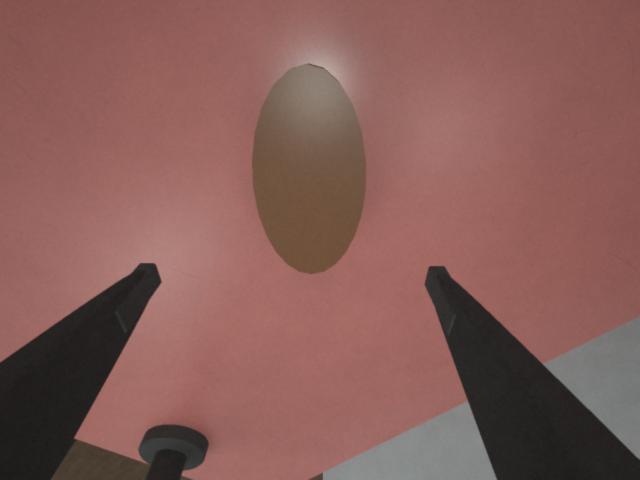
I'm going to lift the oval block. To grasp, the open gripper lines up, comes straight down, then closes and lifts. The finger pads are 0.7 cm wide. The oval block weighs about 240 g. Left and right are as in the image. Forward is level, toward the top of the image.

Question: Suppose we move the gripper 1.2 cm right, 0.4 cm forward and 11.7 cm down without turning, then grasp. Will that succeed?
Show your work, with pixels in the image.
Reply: Open fingertips: (247, 170) and (395, 171)
Their height above the table: 0.8 cm
Way in: clear.
The fingers overlap it by 2.3 cm from their tips.
Width at the pads: 7.5 cm
Once gripped, the pads press on it head-on.
Weight: about 240 g
Center of mass: (310, 180), 0.5 cm horizontally from the middle of where it's gripped
The pads can hold that.
Answer: Yes.
